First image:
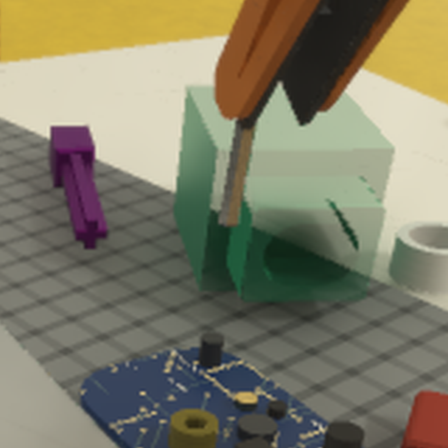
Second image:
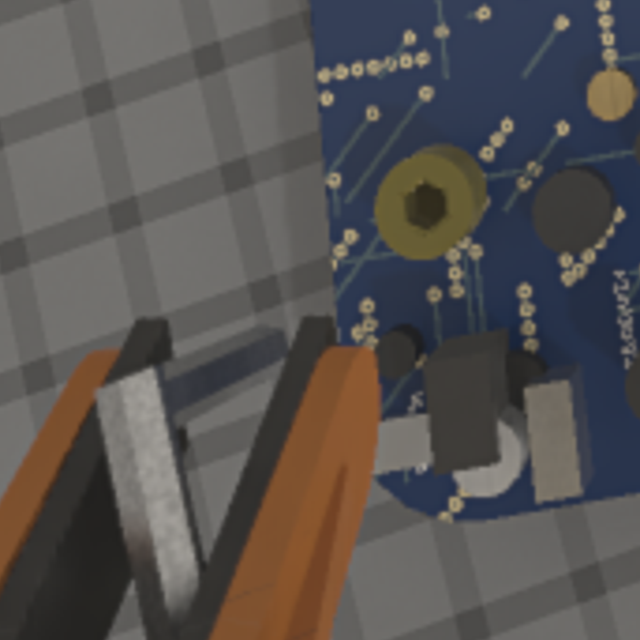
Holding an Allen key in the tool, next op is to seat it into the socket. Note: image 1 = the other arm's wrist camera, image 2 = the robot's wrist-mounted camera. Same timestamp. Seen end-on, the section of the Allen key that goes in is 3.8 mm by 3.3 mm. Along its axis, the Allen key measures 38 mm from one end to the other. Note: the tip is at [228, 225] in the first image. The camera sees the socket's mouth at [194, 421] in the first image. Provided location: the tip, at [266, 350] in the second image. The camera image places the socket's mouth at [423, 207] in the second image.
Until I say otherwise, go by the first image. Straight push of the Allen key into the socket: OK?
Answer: Not yet. Tilt the Allen key's tail end 2° to the left and 13° nearer to the camera, pivoting on its tip. Turn it 11° clockwise, as seen from its tail end. Shift the Allen key 1.1 mm to the left and 1.4 mm further from the camera. Then slide it straight in.
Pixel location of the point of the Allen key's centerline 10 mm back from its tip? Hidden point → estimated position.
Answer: [238, 165]
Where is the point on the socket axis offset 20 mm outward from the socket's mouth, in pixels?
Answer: [207, 332]
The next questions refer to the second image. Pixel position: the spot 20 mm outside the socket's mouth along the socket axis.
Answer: [357, 256]
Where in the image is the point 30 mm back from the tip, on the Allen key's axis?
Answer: [162, 399]
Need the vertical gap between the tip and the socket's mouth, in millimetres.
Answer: 41.8 mm
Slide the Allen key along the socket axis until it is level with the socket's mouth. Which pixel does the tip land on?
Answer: [425, 226]
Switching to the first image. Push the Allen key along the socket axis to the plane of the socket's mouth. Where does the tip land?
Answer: [199, 426]
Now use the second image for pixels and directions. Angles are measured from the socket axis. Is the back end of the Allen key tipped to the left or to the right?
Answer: right
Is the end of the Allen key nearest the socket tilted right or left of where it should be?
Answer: left
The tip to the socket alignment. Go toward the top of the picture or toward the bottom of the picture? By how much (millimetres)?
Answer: up, 1.8 mm
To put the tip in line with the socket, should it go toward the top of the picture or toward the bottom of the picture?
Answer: up
